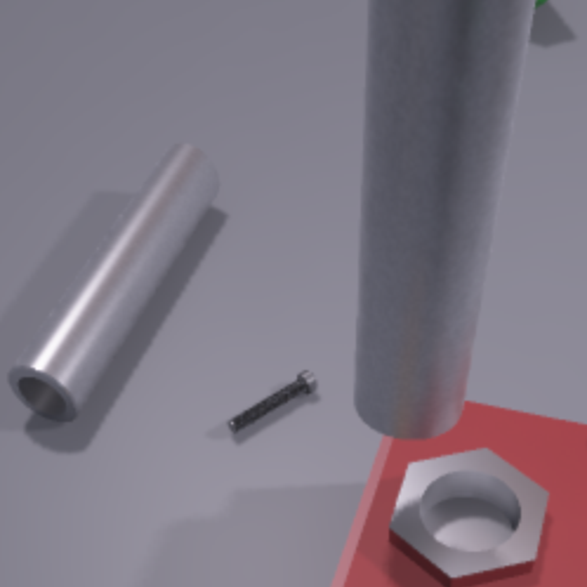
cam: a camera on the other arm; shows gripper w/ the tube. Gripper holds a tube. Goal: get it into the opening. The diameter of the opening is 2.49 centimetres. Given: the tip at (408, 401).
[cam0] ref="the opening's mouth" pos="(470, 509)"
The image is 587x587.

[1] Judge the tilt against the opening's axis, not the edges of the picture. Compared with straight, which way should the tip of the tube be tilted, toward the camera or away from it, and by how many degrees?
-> Away from the camera, 5°
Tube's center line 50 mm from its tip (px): (433, 167)
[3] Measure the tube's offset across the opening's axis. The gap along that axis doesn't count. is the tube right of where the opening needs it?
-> no
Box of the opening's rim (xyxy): [419, 470, 520, 551]
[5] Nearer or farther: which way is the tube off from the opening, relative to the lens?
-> Farther
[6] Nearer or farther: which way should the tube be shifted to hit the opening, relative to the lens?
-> Nearer
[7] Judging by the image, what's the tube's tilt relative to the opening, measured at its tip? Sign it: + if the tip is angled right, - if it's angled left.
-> -2°
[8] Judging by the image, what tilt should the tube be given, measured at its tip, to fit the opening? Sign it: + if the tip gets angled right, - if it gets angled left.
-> 2°
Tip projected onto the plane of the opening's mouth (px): (403, 482)
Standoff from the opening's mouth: 27.2 mm
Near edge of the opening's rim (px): (466, 551)
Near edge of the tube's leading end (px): (402, 439)
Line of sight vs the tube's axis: 50°
